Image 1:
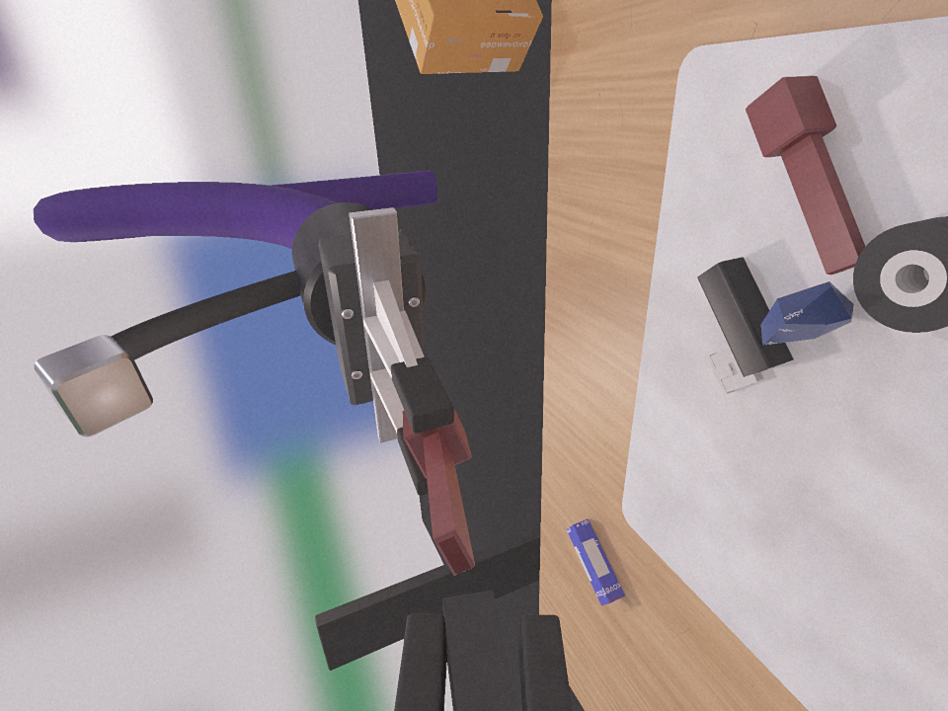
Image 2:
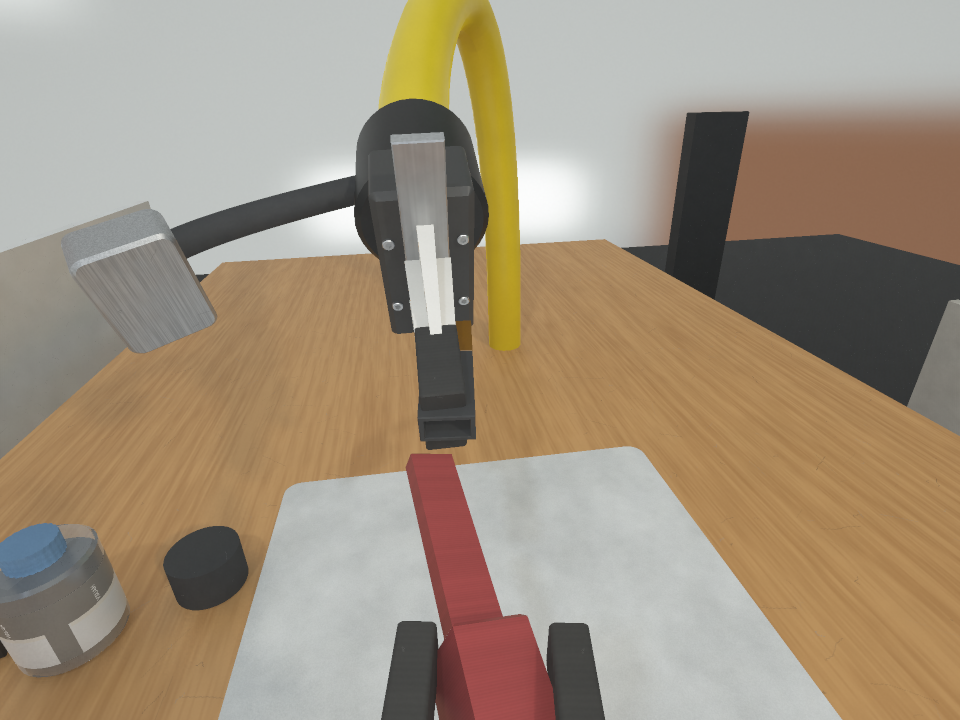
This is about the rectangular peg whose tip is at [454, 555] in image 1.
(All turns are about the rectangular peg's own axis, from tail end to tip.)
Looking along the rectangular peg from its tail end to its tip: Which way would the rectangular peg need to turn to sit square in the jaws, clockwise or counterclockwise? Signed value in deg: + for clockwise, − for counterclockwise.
-22
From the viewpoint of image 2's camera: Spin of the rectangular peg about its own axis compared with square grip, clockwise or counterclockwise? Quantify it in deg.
Clockwise, 22°
